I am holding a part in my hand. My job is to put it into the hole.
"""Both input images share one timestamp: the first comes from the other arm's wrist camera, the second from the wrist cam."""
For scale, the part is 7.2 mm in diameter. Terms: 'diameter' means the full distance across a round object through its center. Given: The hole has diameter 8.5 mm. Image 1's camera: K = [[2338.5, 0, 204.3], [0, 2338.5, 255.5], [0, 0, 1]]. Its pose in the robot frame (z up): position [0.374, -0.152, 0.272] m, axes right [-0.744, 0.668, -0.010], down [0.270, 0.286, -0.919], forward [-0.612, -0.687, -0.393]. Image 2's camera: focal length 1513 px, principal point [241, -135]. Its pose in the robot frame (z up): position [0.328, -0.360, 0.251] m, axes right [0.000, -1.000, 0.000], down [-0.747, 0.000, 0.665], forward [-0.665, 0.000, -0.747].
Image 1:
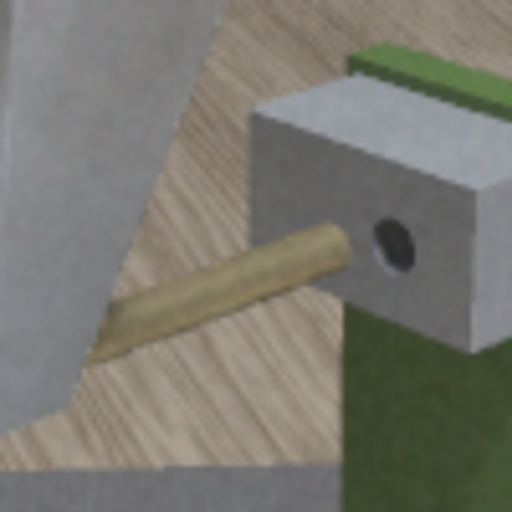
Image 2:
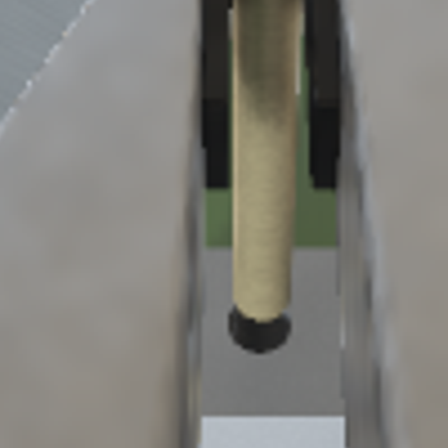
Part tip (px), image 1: [332, 247]
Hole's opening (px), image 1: [393, 246]
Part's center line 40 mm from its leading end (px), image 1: [109, 331]
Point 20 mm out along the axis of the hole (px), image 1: [291, 285]
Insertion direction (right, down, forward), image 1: [0.74, -0.27, 0.61]
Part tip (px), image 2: [262, 294]
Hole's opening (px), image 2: [259, 324]
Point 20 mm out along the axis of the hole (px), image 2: [261, 235]
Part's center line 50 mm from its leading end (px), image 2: [266, 22]
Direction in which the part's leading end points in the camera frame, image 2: [0.00, 0.75, 0.66]
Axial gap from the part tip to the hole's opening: 12.1 mm
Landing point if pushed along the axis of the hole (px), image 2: [261, 346]
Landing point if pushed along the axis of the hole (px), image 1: [393, 224]
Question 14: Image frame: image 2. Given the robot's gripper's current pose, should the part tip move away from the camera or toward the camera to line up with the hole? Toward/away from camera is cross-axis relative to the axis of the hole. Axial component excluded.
Away
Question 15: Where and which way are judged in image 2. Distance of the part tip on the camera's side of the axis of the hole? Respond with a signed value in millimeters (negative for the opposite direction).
3.3
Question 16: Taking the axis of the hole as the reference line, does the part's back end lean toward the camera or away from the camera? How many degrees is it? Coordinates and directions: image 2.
0 degrees
